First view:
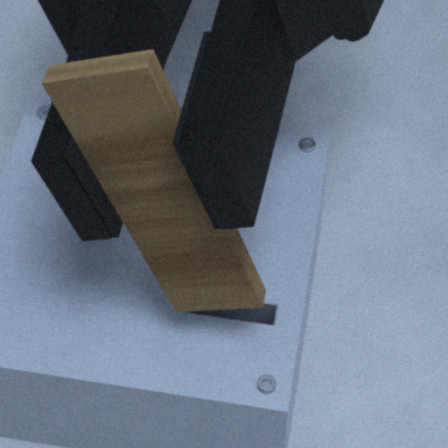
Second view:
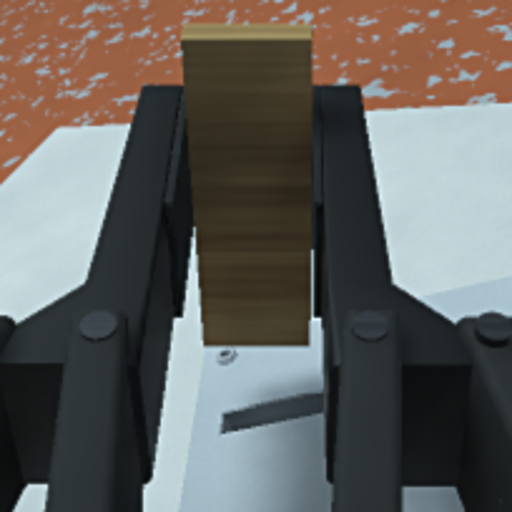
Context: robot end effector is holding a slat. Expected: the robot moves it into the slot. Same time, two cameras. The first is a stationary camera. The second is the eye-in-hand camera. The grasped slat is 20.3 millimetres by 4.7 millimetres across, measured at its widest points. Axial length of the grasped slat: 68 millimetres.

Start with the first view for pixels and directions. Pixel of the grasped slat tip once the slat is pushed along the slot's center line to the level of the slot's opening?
x=222, y=330
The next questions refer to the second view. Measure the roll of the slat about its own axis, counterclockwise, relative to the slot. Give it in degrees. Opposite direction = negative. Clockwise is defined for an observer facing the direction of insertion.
1.3
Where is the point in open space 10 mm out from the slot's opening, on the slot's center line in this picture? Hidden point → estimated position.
x=255, y=373
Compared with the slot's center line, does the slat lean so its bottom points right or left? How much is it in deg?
15.1° left
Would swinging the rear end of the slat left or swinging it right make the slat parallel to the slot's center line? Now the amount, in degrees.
15.1° left
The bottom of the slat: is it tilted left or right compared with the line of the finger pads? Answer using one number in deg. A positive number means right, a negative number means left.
0.0
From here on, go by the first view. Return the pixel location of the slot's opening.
x=230, y=307
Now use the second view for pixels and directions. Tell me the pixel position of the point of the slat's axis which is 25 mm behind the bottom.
x=253, y=239
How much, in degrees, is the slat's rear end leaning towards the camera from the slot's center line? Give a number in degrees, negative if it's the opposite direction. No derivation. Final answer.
12.1
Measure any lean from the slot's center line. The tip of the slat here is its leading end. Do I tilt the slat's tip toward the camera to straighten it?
Yes.
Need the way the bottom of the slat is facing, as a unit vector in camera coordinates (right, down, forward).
[0.01, 0.83, 0.56]
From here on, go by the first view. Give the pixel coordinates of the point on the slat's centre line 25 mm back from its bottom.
x=181, y=227
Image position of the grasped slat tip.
x=220, y=301
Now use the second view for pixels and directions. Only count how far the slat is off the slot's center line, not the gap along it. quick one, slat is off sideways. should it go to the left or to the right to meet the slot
to the left
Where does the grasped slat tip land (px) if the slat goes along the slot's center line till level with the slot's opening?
x=279, y=387
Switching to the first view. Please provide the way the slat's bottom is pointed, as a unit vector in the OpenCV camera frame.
[0.32, 0.64, 0.70]
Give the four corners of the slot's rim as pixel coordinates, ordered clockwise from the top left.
x=188, y=291, x=276, y=304, x=273, y=324, x=184, y=311
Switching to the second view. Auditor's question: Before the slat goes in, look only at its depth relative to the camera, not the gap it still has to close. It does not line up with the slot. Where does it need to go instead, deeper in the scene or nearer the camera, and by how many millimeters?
Nearer the camera, 5.4 mm
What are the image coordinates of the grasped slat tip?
x=257, y=337
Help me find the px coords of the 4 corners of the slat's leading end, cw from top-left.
x=204, y=328, x=310, y=328, x=310, y=347, x=203, y=347
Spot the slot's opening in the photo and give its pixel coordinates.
x=273, y=411
